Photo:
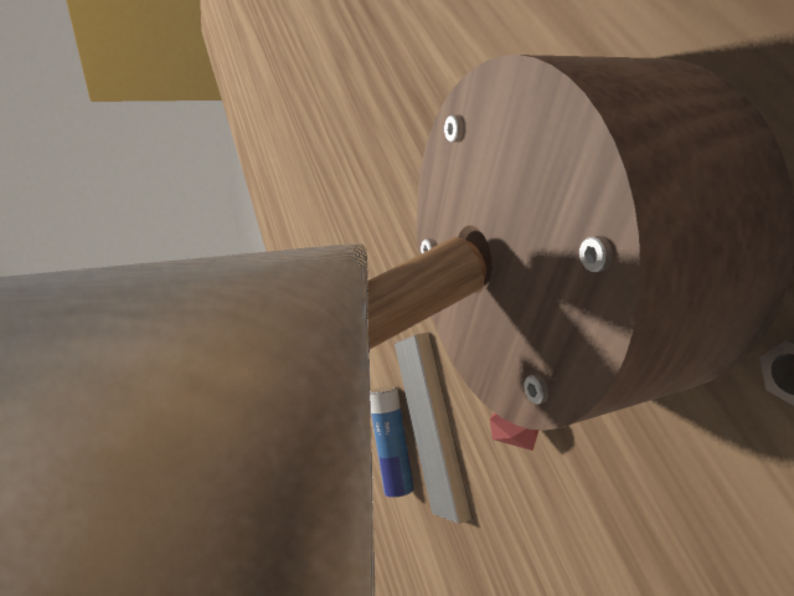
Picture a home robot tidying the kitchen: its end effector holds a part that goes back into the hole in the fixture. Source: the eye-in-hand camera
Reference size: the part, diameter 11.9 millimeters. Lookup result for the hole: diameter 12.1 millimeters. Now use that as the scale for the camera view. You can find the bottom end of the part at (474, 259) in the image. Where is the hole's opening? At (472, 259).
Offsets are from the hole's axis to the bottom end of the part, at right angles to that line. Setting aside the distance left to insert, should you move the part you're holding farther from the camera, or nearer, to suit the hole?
Farther
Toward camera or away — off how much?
4.8 mm toward the camera.
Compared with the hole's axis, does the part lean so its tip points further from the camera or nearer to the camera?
nearer
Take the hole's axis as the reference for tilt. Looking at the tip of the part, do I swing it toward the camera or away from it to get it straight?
Away
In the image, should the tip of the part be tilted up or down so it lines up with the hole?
down
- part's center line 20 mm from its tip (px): (389, 304)
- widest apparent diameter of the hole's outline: 57 px
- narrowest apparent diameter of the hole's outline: 29 px
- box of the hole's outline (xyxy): [458, 231, 488, 287]
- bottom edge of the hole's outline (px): (476, 287)
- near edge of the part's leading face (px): (483, 258)
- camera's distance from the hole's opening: 11.7 cm
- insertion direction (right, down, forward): [0.91, -0.15, 0.38]
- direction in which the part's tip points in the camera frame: [0.86, -0.45, 0.23]
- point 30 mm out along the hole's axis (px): (337, 279)
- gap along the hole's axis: 2.4 mm
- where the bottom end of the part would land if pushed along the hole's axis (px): (484, 257)
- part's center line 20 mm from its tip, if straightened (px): (383, 272)
